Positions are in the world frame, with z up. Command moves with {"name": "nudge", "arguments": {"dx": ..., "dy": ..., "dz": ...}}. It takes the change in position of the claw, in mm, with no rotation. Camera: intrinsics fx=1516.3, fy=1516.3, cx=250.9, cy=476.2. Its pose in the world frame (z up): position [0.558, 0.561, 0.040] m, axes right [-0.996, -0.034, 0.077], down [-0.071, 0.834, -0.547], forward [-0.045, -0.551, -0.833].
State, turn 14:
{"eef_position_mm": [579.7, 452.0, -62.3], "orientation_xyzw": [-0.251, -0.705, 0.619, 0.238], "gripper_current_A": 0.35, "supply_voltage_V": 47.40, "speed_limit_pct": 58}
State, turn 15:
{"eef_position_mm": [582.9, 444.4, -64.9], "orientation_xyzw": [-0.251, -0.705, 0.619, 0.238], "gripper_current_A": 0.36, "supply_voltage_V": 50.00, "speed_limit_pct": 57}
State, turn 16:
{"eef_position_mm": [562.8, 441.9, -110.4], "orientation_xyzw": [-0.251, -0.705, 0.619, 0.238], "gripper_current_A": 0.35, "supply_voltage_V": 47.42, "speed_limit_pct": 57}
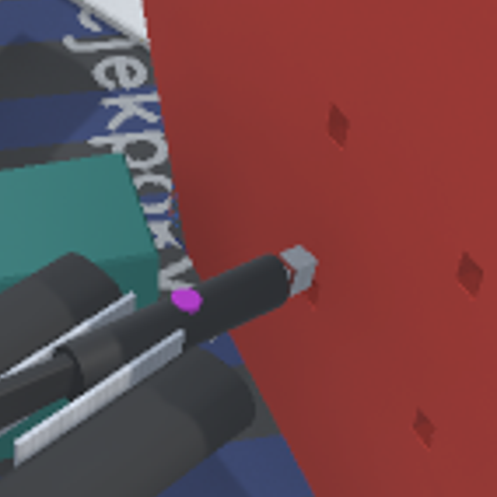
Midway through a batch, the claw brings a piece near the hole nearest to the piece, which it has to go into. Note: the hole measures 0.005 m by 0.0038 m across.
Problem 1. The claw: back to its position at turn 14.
{"name": "nudge", "arguments": {"dx": 16.9, "dy": 10.1, "dz": 48.1}}

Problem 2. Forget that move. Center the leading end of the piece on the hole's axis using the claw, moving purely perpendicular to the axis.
{"name": "nudge", "arguments": {"dx": 0.2, "dy": -0.3, "dz": -6.1}}

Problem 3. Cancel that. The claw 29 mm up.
{"name": "nudge", "arguments": {"dx": 0.0, "dy": 0.0, "dz": 29.0}}
